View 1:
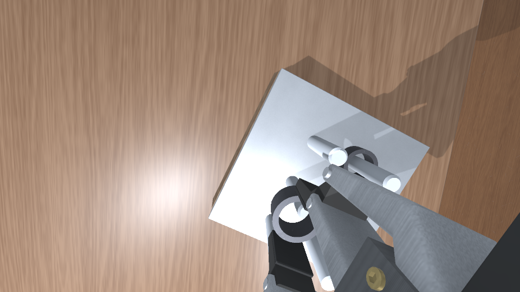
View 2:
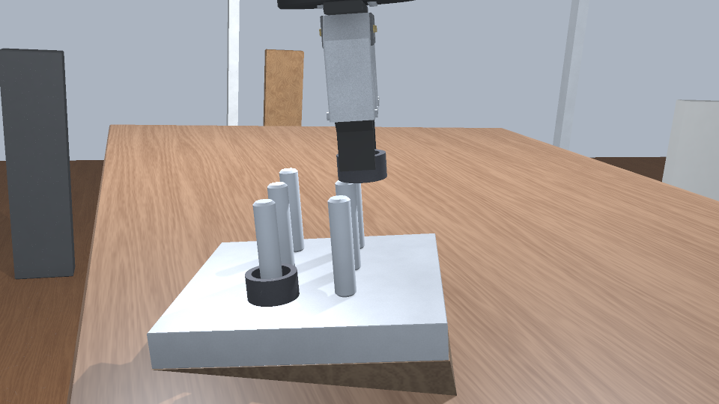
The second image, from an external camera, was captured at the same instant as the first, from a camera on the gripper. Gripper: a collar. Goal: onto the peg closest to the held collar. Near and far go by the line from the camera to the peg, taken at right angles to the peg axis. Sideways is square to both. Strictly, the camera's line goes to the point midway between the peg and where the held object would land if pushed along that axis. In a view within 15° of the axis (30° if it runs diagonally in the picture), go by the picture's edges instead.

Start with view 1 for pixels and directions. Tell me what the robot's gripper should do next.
Move the collar 7 mm to the right and 8 mm further from the camera. Then push it straight on.
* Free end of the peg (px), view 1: [307, 212]
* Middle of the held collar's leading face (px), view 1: [293, 206]
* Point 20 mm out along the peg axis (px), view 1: [316, 230]
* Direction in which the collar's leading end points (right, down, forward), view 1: [-0.03, -0.19, 0.98]
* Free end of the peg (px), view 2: [345, 180]
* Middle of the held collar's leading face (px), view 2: [362, 178]
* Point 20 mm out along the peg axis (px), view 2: [342, 148]
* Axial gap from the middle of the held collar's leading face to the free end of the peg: 1 mm
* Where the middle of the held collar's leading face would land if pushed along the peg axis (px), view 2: [362, 179]
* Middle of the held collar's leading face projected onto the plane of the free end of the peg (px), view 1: [293, 206]
